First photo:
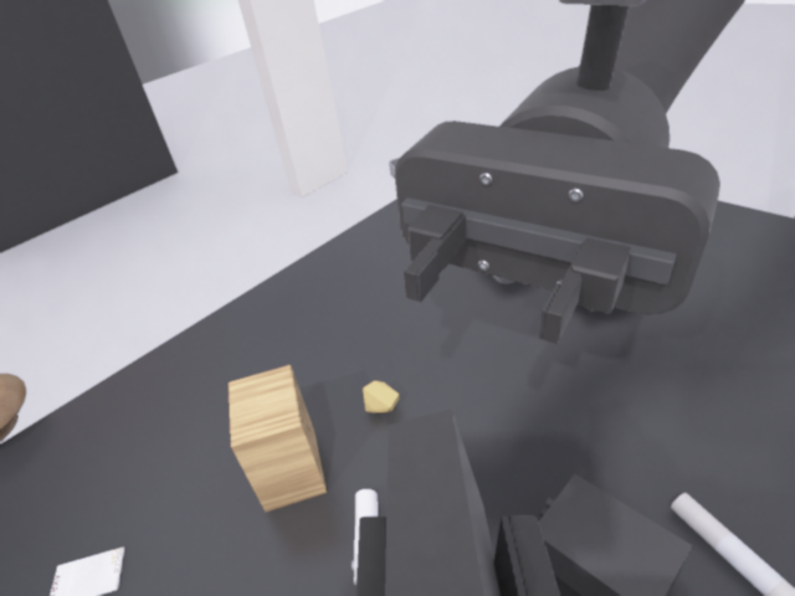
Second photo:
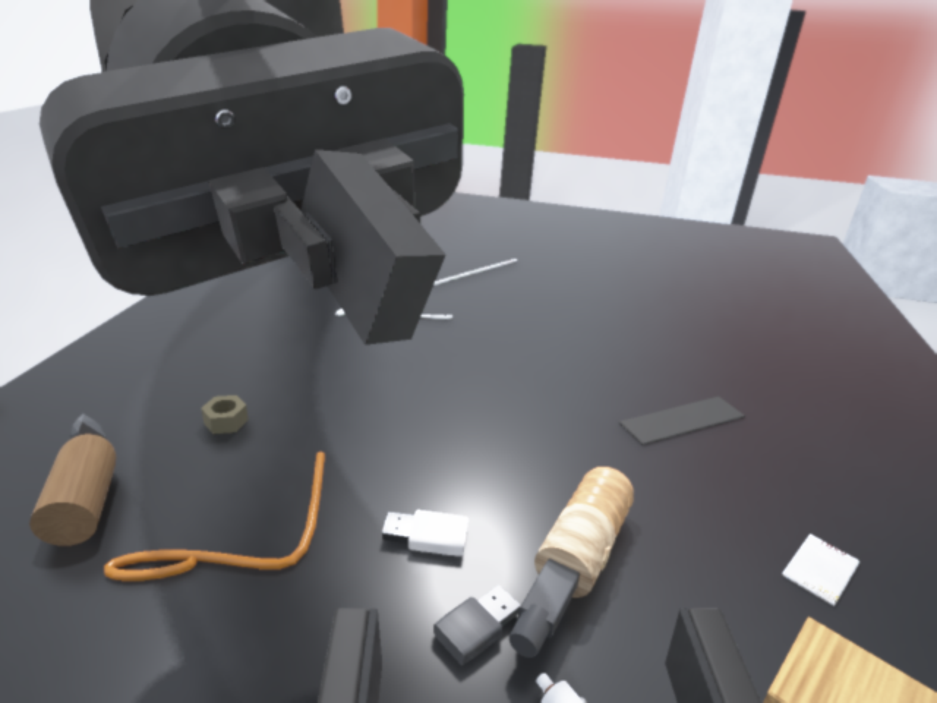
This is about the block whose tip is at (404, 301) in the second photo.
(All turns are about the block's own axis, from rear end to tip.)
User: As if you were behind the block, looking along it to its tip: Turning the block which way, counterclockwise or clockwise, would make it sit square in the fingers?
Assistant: clockwise
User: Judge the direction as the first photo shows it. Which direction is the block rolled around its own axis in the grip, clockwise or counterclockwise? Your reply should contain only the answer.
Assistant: counterclockwise
